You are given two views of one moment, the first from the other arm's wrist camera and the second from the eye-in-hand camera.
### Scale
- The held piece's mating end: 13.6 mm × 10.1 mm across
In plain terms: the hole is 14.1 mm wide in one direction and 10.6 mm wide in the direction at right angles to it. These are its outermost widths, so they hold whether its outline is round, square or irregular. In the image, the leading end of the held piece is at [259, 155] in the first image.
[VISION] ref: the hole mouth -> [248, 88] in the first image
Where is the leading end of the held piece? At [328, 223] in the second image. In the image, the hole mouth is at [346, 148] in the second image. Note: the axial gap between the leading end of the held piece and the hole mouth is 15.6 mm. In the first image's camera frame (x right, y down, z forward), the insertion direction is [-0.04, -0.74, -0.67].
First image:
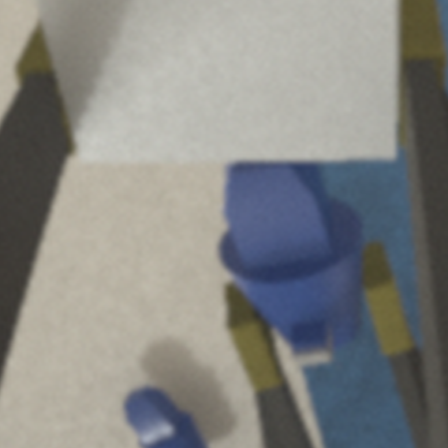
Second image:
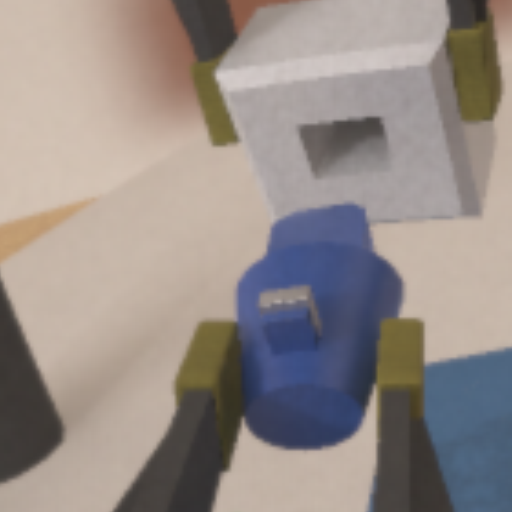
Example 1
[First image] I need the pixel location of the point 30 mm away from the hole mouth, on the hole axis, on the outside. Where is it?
[267, 237]

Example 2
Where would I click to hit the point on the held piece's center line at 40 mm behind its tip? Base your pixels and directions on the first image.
[320, 323]

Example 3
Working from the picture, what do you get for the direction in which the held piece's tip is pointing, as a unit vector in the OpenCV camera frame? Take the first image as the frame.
[-0.21, -0.75, -0.63]

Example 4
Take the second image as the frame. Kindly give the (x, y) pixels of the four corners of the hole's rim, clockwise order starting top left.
[296, 126], [380, 116], [396, 171], [314, 179]

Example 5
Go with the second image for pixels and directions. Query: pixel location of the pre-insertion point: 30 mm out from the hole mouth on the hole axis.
[299, 267]

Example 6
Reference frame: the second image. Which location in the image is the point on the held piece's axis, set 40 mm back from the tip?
[304, 411]

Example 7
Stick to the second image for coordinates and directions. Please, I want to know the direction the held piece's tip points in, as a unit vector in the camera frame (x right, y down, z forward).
[0.02, -0.72, 0.69]

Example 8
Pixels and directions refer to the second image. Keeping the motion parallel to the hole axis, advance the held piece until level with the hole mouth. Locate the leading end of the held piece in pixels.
[351, 165]

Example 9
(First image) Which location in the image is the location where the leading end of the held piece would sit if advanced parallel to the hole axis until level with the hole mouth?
[249, 71]

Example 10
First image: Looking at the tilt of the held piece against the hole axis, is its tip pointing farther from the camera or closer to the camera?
farther

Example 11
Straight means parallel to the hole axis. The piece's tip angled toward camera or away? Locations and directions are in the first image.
away

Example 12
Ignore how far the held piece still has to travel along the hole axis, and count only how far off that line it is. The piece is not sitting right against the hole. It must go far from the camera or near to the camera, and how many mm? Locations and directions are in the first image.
Near to the camera, by 3.4 mm.

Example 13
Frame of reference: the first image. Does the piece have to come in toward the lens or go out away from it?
in

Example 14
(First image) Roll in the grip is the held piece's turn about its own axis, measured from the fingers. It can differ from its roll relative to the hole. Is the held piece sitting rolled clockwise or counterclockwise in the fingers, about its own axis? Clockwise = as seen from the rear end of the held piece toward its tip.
counterclockwise

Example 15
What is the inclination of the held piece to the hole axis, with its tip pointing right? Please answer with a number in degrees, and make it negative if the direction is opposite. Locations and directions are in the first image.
-9

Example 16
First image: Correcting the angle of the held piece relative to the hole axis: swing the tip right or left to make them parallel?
right
